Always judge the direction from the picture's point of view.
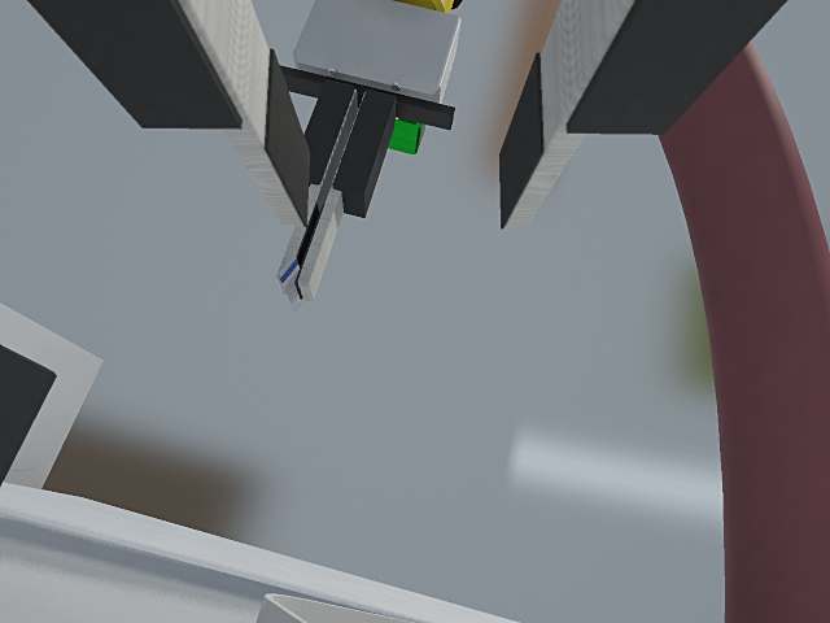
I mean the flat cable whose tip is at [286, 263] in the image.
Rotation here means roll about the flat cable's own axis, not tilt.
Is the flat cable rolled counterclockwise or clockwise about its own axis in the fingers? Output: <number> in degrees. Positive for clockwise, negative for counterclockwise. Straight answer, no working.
18
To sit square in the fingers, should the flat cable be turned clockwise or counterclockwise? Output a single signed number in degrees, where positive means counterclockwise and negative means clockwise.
18
